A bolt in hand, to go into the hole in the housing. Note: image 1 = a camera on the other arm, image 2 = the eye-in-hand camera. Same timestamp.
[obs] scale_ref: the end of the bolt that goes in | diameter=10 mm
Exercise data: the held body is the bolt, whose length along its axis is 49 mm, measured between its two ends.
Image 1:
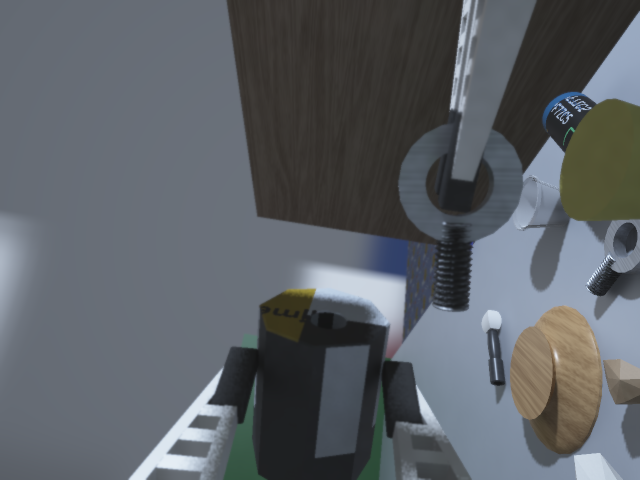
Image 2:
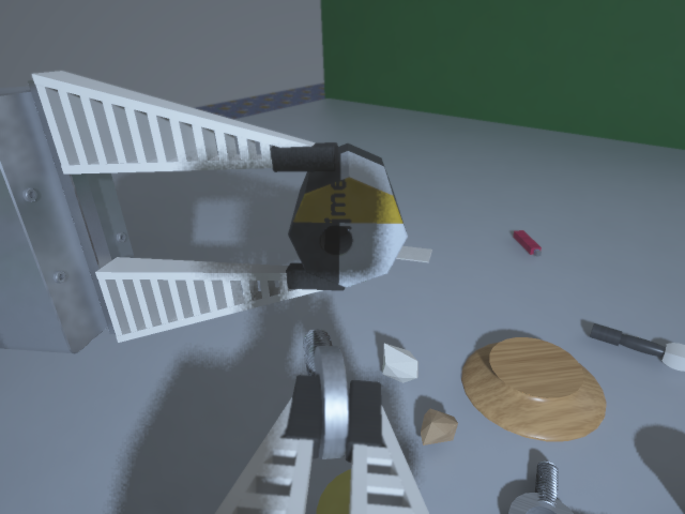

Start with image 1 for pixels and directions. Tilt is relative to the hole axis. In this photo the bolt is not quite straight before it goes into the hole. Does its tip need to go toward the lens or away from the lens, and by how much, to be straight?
Away from the lens, 9°

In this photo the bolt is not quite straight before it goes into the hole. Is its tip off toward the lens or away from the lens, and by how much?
Toward the lens, 9°

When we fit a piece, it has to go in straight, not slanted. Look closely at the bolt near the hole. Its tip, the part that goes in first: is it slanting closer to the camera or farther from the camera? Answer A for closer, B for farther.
A

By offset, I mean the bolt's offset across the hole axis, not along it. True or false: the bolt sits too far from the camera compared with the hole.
False

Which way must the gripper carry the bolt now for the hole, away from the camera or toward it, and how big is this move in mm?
Away from the camera, 3.9 mm.

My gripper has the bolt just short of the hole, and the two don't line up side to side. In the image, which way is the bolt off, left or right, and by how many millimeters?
Right, 33.4 mm

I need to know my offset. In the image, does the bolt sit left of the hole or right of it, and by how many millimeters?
Right of it, 33.4 mm

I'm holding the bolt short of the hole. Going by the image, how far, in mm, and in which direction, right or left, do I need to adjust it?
33.4 mm, left

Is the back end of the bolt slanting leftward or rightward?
It slants leftward.
